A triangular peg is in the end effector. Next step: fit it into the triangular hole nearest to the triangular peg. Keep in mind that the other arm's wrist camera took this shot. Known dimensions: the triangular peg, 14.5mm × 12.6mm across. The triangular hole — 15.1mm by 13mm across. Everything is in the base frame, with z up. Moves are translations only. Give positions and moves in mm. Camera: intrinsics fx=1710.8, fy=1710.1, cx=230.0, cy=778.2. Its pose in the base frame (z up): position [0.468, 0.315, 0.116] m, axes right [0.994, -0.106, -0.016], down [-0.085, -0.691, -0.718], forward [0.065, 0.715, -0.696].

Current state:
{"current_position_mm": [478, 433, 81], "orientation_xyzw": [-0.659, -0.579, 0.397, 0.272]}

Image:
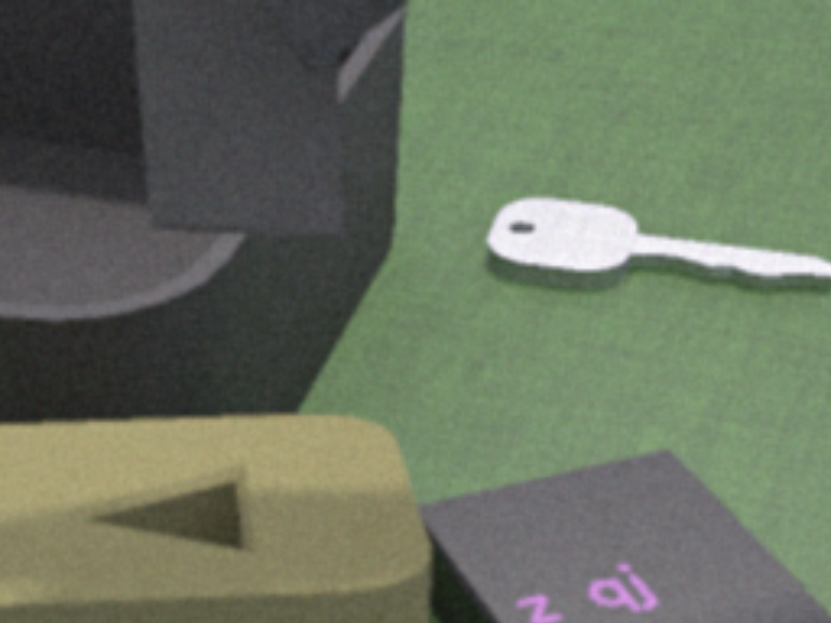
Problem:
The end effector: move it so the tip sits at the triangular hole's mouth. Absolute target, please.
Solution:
[471, 432, 58]
